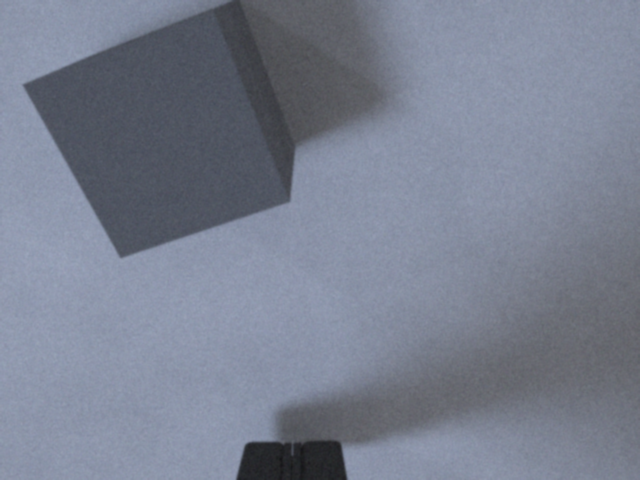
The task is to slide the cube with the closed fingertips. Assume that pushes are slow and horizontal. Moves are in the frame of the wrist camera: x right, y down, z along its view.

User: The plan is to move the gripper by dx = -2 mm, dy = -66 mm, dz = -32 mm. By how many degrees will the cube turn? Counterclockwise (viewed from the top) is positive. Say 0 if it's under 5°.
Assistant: 27
